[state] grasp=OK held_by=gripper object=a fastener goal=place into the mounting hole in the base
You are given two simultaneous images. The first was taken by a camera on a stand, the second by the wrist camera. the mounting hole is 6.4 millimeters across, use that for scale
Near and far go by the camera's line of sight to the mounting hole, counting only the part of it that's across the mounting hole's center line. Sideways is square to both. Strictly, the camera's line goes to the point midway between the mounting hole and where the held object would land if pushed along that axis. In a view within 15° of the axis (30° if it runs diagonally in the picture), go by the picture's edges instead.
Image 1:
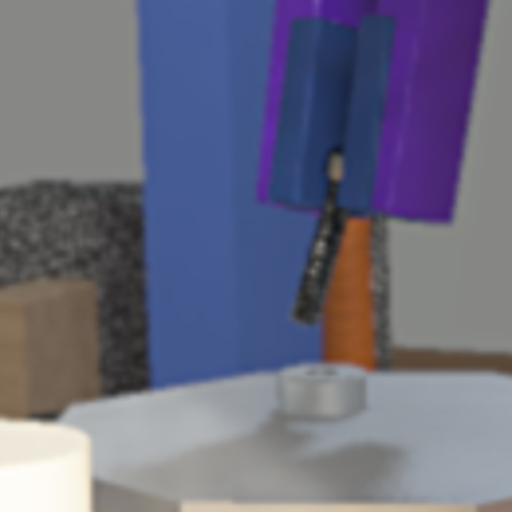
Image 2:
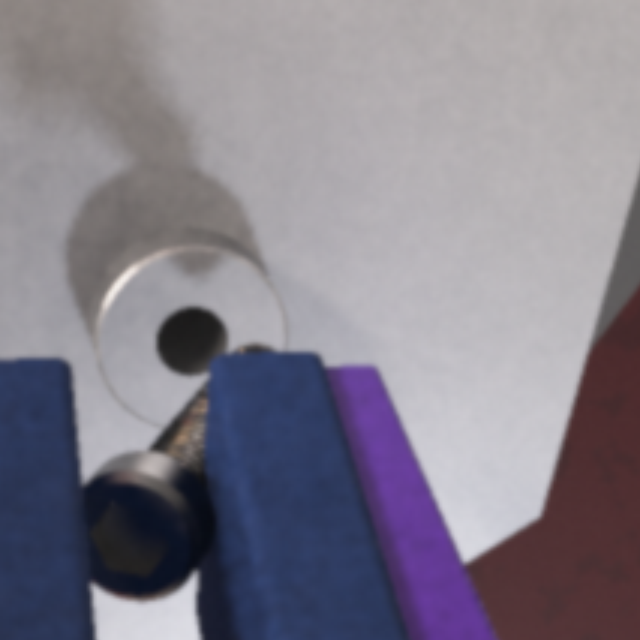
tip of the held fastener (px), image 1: [303, 320]
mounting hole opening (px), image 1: [321, 372]
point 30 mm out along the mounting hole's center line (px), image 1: [317, 220]
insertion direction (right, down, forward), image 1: [0.05, 0.99, 0.12]
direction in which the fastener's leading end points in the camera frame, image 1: [-0.21, 0.90, 0.37]
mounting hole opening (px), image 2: [192, 341]
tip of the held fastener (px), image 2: [257, 376]
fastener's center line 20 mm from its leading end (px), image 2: [193, 458]
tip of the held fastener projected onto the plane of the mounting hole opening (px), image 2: [241, 341]
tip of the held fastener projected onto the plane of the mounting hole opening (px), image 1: [305, 369]
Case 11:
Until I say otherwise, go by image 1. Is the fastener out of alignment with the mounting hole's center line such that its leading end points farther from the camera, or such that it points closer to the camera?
farther
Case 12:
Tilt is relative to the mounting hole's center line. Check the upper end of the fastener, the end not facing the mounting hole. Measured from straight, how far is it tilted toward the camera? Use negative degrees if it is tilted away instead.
14°
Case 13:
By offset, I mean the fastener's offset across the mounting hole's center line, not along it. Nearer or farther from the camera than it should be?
farther
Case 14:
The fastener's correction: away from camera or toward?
Toward the camera.
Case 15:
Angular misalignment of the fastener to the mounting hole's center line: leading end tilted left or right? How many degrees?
17° left
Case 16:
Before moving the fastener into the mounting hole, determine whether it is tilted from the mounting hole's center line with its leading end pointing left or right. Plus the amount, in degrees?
17° left
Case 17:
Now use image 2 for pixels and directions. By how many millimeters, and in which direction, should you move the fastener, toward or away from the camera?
2 mm toward the camera
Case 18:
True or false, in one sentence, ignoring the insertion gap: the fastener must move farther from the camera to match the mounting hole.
False, it must not move farther from the camera.
